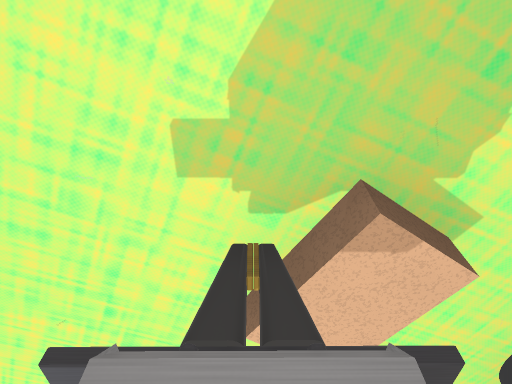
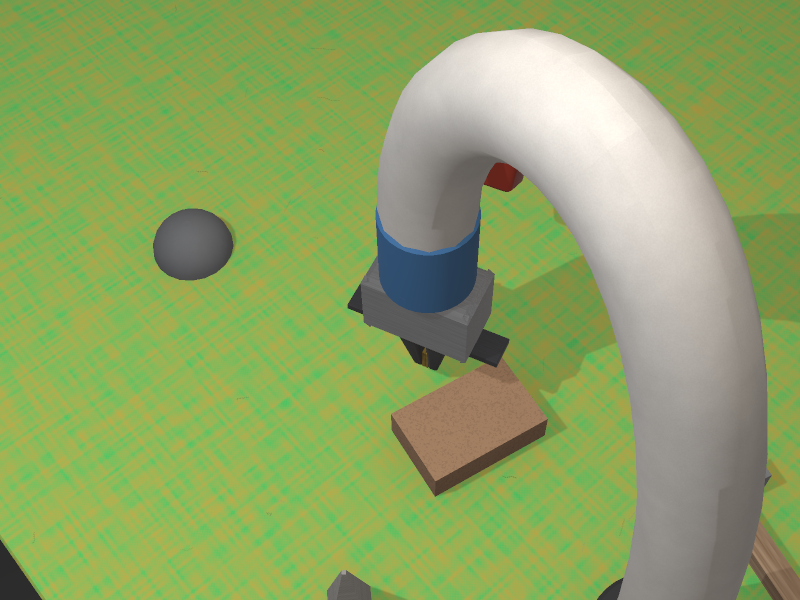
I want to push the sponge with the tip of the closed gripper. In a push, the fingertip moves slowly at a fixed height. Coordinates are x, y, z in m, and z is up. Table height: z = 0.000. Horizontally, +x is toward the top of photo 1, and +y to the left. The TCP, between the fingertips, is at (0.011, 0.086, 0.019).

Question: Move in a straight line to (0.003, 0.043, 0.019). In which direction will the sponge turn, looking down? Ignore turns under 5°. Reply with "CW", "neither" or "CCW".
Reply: CW

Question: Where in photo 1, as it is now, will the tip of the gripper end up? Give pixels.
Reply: (345, 262)

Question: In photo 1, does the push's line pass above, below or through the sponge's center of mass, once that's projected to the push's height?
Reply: Above it

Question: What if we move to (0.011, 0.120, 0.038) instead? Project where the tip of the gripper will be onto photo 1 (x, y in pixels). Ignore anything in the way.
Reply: (166, 281)

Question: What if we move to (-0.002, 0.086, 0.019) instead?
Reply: (253, 270)
